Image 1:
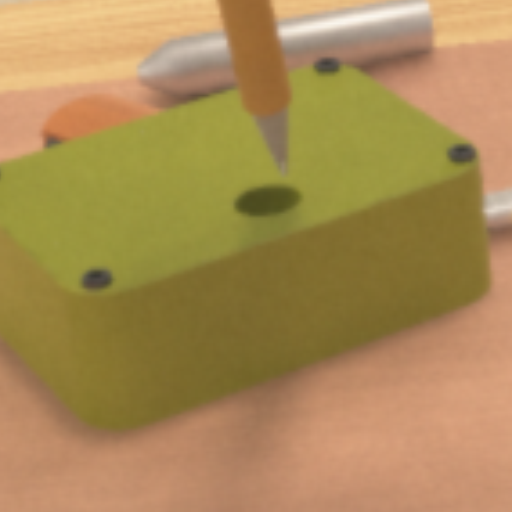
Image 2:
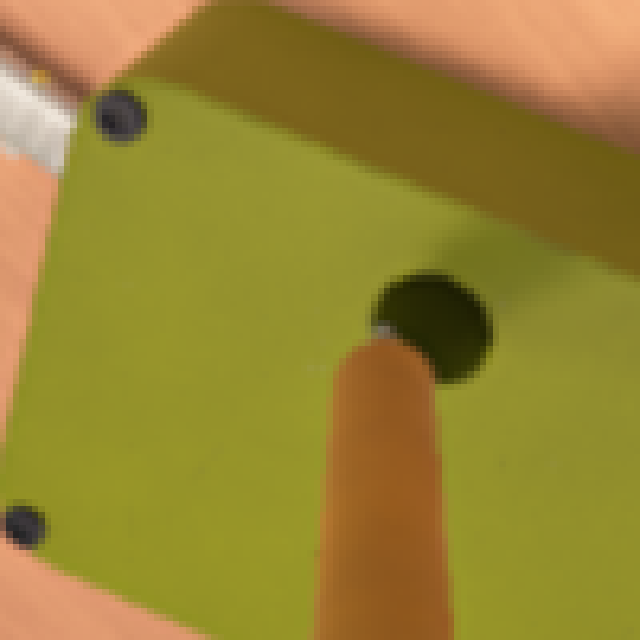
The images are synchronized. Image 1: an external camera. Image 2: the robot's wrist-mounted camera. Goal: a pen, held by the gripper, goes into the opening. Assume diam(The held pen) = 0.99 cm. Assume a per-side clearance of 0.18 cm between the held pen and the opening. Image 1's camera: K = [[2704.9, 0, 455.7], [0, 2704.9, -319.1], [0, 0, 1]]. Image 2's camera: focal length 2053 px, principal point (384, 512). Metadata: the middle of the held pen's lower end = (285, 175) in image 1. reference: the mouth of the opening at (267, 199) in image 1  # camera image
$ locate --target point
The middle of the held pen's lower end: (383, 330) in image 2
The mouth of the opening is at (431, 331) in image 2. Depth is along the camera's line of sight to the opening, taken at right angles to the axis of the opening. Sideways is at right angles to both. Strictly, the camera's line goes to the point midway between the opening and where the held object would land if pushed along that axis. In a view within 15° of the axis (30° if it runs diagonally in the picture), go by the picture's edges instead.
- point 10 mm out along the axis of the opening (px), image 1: (261, 152)
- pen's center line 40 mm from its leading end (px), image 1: (250, 28)
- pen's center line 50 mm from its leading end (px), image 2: (383, 487)
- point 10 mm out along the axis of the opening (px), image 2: (404, 373)
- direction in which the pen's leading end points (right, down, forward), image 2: [0.00, -0.34, 0.94]
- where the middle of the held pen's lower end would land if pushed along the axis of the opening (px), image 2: (393, 316)
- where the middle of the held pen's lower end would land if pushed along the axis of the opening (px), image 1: (286, 192)
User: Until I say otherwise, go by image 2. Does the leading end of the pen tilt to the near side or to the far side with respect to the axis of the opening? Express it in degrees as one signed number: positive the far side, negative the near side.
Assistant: 18.8
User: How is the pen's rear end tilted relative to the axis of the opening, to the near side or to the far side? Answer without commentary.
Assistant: near side
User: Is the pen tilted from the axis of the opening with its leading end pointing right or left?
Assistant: left
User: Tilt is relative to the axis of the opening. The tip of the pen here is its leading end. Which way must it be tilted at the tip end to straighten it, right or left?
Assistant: right
